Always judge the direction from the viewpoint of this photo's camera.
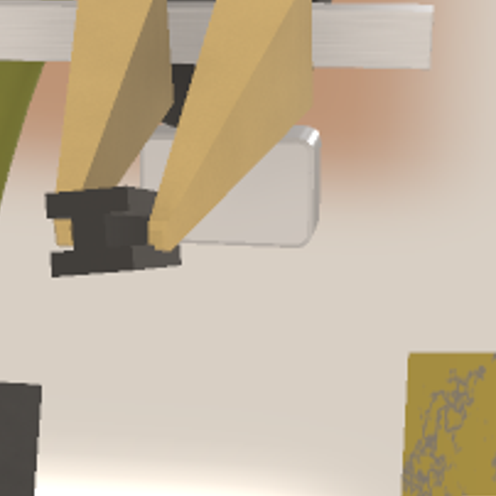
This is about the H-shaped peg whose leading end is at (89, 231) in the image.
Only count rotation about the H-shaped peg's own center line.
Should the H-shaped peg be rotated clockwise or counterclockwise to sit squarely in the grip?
clockwise

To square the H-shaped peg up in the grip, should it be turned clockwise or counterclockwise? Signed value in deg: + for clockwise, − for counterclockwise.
7
